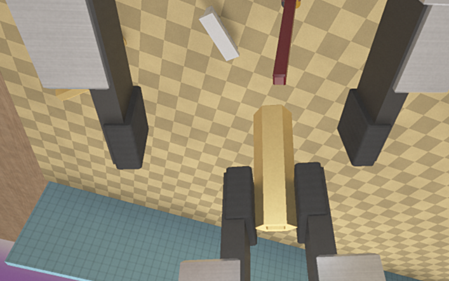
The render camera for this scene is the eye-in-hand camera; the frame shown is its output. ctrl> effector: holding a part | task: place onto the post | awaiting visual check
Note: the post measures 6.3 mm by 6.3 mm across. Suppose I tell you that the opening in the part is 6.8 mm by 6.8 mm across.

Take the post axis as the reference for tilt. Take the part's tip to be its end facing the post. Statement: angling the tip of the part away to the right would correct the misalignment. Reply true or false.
true
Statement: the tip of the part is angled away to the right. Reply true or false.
false
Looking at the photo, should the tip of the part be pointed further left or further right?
It should be pointed further right.
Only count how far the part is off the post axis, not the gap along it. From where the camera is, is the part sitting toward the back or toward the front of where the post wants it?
front
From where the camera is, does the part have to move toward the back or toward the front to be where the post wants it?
back
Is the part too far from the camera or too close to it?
Too close to the camera, by 13 mm.
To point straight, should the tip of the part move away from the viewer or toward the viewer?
away
